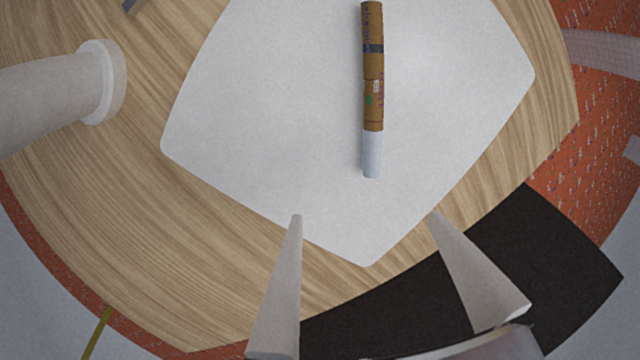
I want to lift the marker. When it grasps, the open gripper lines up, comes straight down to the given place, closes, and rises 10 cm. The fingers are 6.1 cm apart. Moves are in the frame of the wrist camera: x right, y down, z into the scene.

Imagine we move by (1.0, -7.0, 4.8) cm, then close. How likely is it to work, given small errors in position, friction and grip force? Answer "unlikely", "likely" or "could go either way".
unlikely
